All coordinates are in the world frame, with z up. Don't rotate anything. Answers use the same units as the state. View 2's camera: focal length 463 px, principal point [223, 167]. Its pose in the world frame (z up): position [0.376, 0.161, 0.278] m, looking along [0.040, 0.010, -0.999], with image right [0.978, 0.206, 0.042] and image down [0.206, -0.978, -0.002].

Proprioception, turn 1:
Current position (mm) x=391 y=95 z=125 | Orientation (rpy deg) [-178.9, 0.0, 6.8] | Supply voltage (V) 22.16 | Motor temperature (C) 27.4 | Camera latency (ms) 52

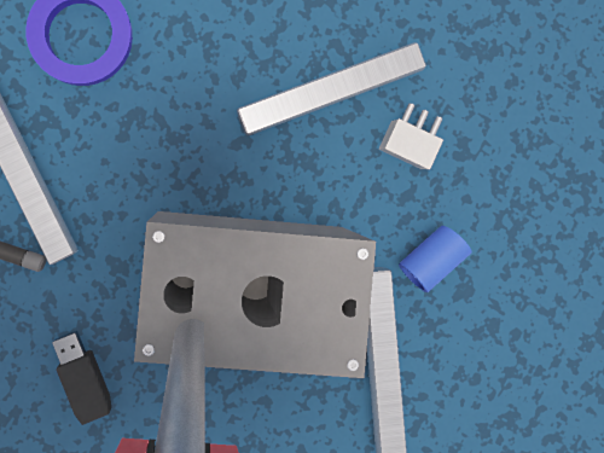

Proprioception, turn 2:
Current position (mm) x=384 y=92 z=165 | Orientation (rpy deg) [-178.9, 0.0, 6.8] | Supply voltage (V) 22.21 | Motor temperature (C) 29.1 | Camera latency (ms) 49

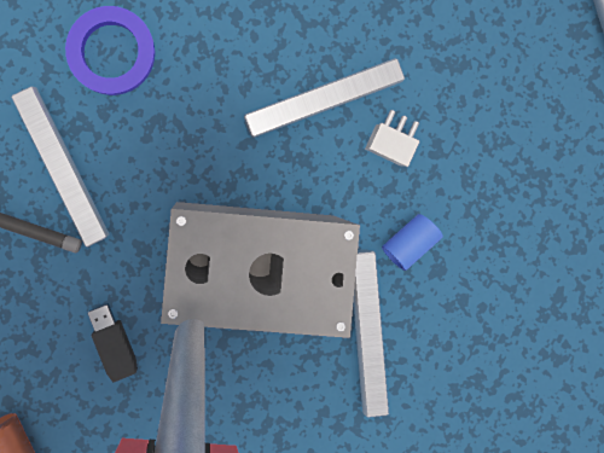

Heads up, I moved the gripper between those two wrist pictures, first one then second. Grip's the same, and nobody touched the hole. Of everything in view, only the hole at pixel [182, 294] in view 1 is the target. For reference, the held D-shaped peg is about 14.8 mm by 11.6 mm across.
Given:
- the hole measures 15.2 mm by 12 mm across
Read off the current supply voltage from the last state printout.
22.21 V
